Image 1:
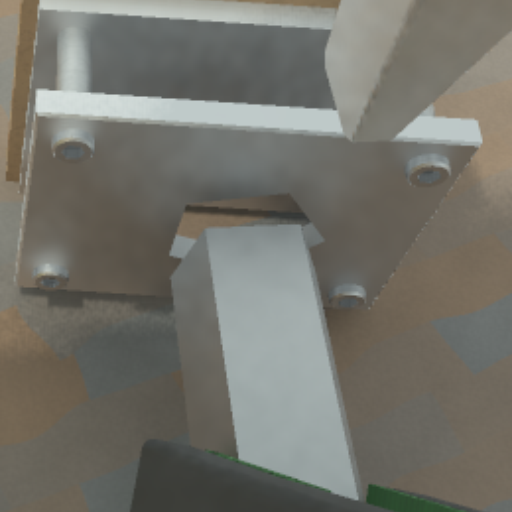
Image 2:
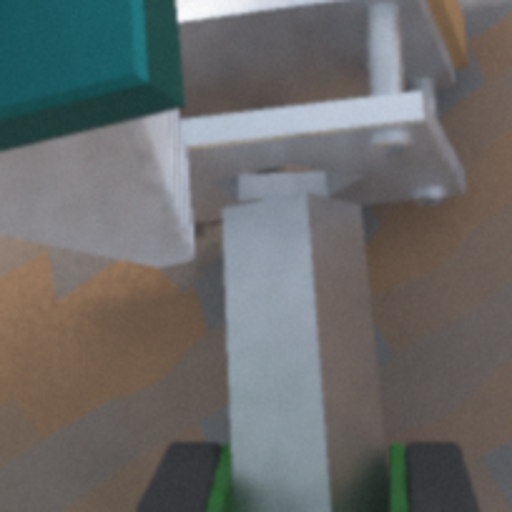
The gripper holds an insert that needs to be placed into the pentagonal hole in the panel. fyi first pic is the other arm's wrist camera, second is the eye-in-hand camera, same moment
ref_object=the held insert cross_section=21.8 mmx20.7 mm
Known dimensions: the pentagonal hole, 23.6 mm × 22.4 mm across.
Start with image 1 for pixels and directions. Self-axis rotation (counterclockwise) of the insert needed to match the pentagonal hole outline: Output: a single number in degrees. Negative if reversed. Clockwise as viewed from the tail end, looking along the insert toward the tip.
+11
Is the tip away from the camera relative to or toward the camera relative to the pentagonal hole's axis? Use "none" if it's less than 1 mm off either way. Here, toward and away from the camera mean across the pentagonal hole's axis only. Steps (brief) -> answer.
Image 1: tip at (245, 261), pentagonal hole at (243, 235)
Image 2: tip at (287, 213), pentagonal hole at (286, 184)
Let g be the gap along the axis, d the offset away from image 1's camera, and s the offset to the right in image 1
s ≈ -0.1 mm
In image 1 it looks 3.9 mm out along the axis: 0.85 g + 0.53 d = 3.9
In image 2 it looks 0.0 mm across the axis (right is positive): 0.51 d + 0.86 s = 0.0
Solving: g = 4.5 mm, d = 0.2 mm
Answer: none
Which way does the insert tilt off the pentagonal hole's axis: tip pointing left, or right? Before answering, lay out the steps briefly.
Tip at (245, 261)
30 mm back along its center line: (277, 451)
If it were straight, that would be at (263, 455)
The difference has a component of 14.8 px right
At about 7.72 px/mm, that's 14.8 / 7.72 = 1.9 mm
Its tail end leans asin(1.9 / 30) = 4° that way, so its tip points left
Answer: left
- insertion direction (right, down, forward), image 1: [0.05, -0.82, 0.57]
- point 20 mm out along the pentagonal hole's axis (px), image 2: (289, 319)
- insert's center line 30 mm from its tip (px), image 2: (301, 425)
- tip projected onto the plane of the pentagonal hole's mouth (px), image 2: (286, 184)
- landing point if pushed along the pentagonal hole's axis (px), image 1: (243, 235)
